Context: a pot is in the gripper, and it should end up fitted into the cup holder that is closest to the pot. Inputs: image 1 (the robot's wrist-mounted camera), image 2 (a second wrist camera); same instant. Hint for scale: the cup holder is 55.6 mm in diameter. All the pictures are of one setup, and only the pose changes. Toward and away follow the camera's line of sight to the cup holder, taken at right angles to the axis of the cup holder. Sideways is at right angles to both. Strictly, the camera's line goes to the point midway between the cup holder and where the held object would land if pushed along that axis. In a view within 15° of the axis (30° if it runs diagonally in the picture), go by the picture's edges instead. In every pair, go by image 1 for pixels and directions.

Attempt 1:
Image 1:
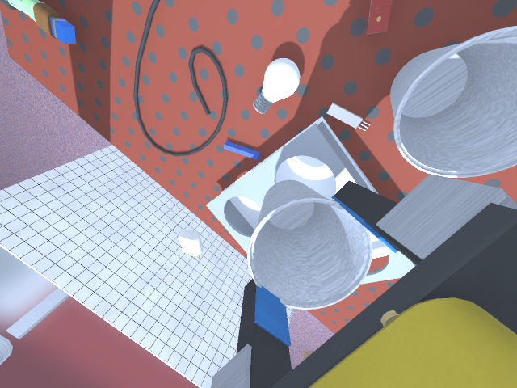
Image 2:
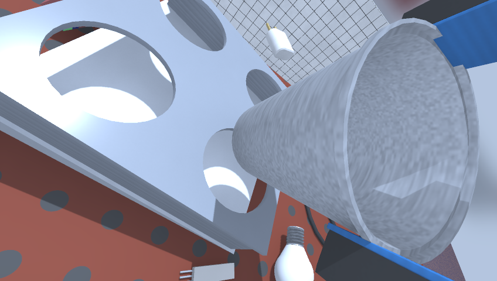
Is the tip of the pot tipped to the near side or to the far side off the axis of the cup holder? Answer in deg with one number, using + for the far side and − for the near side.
24.5
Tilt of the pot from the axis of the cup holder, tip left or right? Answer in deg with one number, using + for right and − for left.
-15.2
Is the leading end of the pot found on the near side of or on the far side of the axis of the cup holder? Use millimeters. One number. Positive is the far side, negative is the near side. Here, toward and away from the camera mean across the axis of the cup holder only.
11.1

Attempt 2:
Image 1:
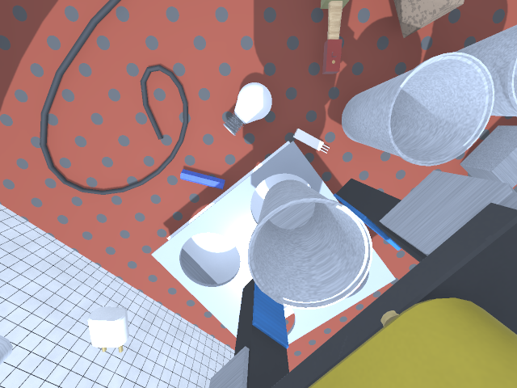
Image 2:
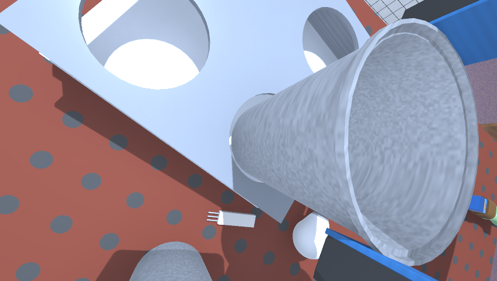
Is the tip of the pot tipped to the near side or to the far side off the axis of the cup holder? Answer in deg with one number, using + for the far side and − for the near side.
0.0
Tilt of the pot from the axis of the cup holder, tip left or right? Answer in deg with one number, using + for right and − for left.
0.4

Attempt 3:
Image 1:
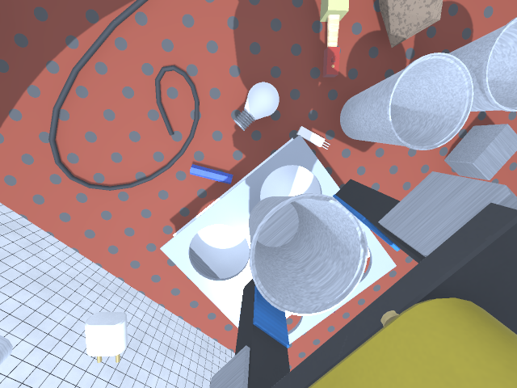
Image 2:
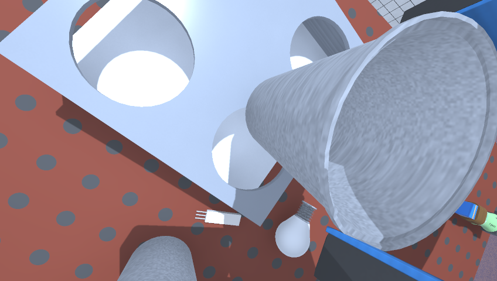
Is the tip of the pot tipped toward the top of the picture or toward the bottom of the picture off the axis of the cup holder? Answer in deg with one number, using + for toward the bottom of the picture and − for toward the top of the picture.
6.8
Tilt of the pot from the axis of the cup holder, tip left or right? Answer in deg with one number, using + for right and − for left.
-5.7
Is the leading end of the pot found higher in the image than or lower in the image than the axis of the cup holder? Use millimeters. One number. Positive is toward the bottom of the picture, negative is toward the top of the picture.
19.9

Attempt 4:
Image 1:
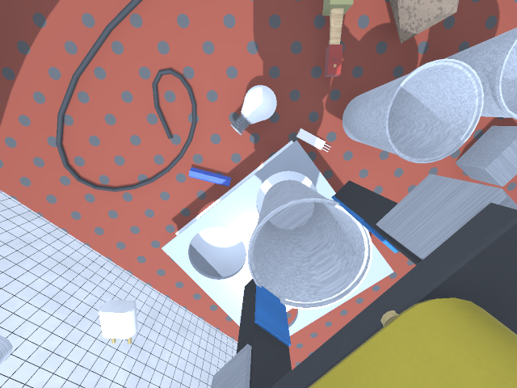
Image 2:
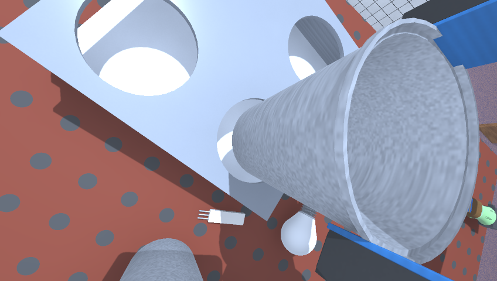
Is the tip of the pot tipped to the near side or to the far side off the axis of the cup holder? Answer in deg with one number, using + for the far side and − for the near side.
0.0
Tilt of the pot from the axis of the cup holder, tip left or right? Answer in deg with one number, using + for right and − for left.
0.0
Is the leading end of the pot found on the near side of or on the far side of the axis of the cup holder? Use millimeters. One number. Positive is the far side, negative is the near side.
0.0

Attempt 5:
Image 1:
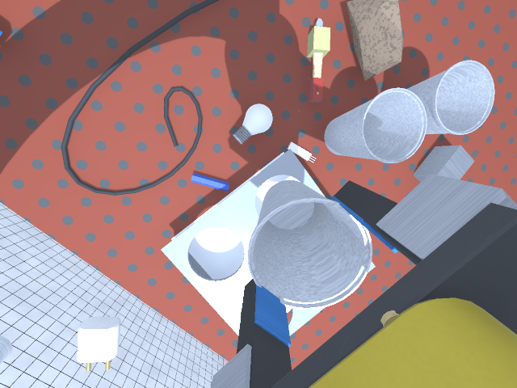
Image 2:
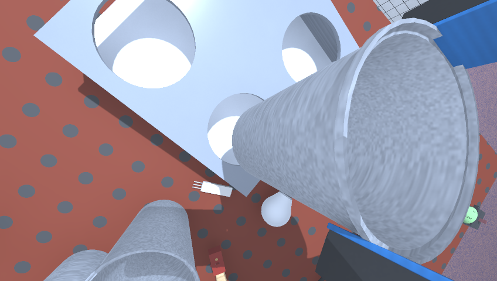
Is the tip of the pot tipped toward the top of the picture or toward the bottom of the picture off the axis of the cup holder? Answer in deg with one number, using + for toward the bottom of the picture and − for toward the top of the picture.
-8.6
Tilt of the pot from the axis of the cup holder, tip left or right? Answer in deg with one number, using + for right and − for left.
6.7
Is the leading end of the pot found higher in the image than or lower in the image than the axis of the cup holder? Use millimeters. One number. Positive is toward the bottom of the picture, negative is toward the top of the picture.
-2.3
